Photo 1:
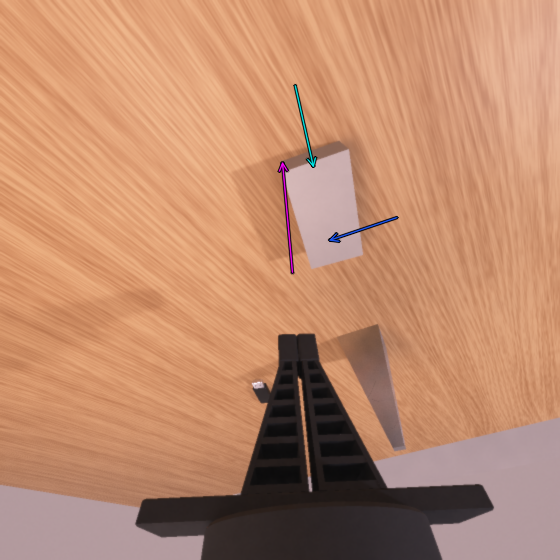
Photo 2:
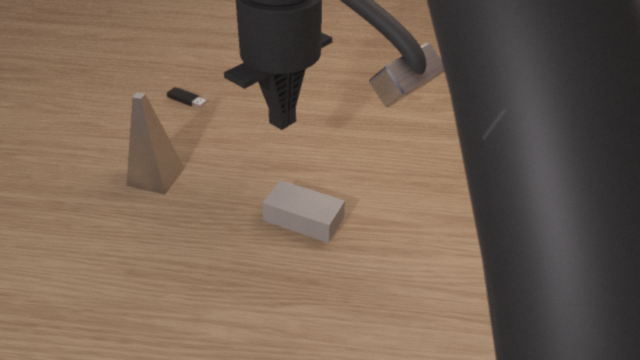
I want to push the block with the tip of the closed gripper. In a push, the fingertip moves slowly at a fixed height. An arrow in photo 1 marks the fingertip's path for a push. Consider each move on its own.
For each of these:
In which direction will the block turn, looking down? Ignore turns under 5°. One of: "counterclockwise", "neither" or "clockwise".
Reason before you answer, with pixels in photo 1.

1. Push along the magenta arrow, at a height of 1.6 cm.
Center of mass: [324, 210]
Path: [292, 272] to [282, 163]
Looking along the push, its line passes 2.3 cm left of the center of mass.
Pushing on the left turns it clockwise.
Answer: clockwise

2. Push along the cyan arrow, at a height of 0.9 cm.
Center of mass: [324, 210]
Path: [295, 85] to [313, 166]
The line of the push goes through the center of mass.
That leaves almost no lever to turn it.
Answer: neither
